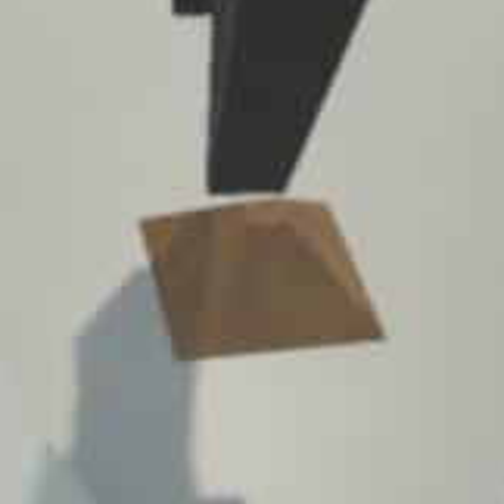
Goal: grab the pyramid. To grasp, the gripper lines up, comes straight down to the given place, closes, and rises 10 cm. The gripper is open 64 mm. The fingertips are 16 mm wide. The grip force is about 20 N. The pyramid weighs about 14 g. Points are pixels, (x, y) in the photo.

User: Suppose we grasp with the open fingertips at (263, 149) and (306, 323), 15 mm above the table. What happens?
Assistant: It slips out of the fingers as they lift.
